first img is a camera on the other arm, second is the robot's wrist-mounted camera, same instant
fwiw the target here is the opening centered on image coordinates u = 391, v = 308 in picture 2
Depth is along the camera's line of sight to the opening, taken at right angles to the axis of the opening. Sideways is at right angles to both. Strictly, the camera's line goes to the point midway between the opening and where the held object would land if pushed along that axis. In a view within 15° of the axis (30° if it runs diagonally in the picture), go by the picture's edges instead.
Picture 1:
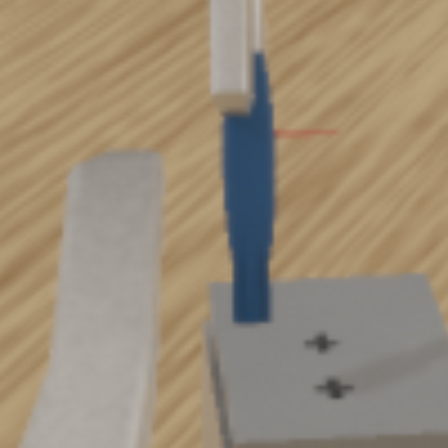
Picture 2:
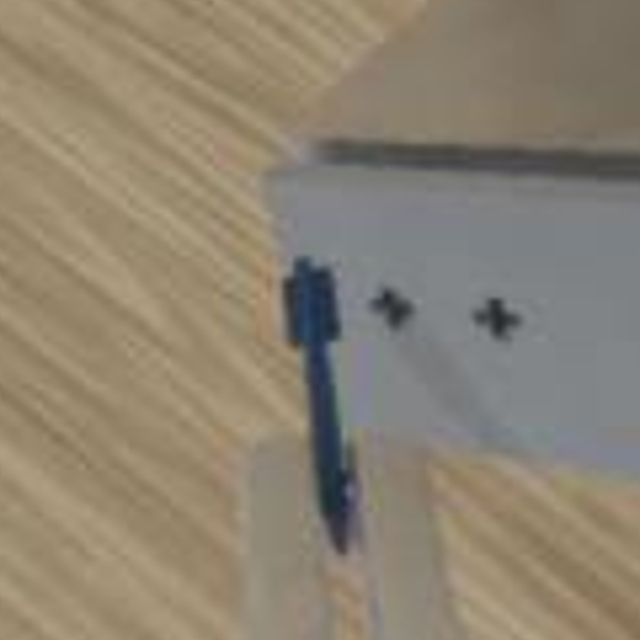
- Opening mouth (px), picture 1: [334, 387]
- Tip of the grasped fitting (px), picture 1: [251, 323]
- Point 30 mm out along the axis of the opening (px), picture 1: [340, 173]
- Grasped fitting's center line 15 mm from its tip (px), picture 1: [249, 202]
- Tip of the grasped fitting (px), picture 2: [307, 276]
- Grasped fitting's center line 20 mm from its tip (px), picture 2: [323, 415]
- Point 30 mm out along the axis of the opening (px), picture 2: [224, 511]
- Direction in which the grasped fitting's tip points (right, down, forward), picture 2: [0.00, -0.64, 0.77]
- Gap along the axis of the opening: 10.2 mm
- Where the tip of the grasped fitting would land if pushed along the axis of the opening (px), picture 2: [363, 214]
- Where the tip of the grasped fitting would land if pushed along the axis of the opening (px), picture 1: [251, 393]
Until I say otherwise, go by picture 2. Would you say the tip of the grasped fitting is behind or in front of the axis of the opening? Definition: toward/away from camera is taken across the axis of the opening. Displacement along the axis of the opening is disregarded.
In front
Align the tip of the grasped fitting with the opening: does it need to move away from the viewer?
Yes
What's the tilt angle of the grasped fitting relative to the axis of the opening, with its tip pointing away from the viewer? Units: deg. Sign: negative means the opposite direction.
24
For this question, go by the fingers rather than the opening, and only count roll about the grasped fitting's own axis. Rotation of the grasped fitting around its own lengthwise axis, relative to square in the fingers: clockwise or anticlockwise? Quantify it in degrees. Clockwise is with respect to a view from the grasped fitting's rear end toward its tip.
Unclear from this view: somewhere between 5° anticlockwise and 39° anticlockwise. A closer look or another angle would help.
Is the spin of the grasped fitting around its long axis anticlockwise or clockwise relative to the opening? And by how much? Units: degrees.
Hard to tell from this view: somewhere between 11° clockwise and 23° anticlockwise. A closer look or another angle would help.
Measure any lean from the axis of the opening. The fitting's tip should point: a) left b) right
b
